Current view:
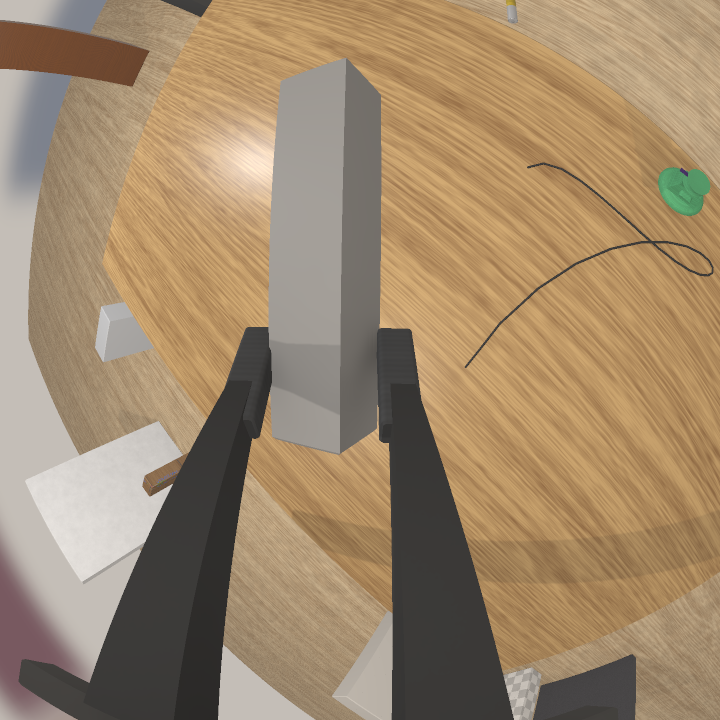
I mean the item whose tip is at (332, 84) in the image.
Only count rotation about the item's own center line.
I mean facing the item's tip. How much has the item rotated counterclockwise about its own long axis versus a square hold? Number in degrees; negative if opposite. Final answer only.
-27
